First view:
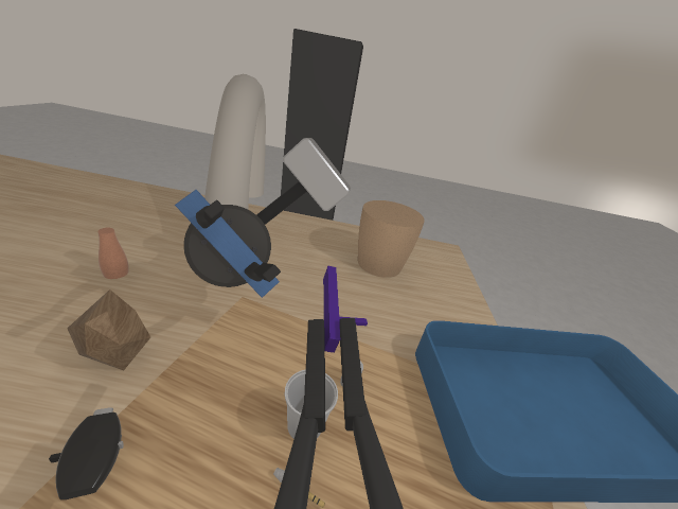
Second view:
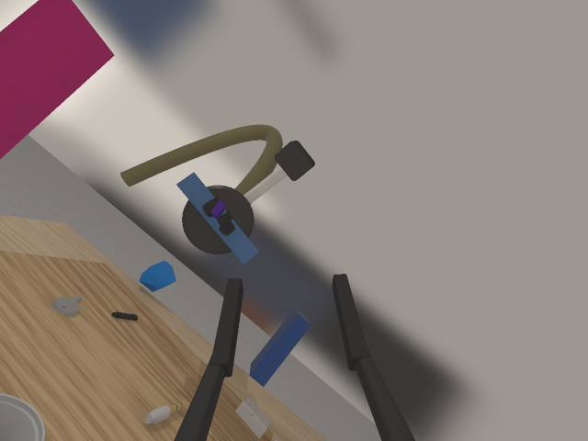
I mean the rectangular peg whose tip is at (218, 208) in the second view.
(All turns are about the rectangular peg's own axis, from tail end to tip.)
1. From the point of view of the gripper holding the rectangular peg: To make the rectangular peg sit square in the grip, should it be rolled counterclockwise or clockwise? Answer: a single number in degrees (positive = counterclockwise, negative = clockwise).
17.9
